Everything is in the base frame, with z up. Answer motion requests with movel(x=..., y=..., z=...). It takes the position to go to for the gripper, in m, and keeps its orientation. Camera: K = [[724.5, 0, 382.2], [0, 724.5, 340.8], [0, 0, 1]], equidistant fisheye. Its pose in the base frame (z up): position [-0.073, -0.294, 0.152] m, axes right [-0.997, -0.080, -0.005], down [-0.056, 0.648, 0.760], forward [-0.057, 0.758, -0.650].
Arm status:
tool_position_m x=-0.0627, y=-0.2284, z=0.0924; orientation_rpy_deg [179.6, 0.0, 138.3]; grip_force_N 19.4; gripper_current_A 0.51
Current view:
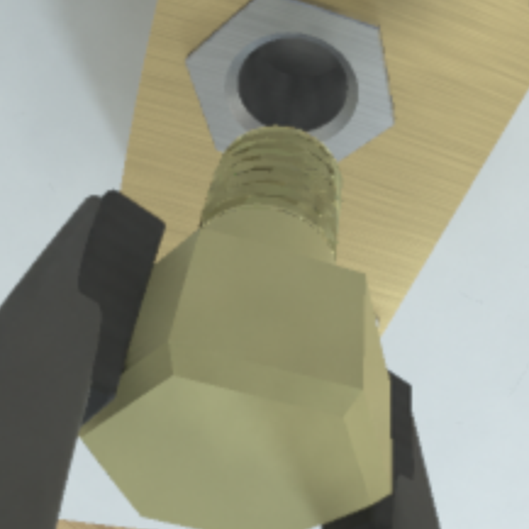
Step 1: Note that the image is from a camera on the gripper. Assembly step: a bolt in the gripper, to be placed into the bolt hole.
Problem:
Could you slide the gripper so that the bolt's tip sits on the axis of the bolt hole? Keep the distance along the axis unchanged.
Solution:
movel(x=-0.0618, y=-0.2283, z=0.0924)
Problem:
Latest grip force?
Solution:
19.4 N
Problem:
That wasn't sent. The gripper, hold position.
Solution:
movel(x=-0.0627, y=-0.2284, z=0.0924)
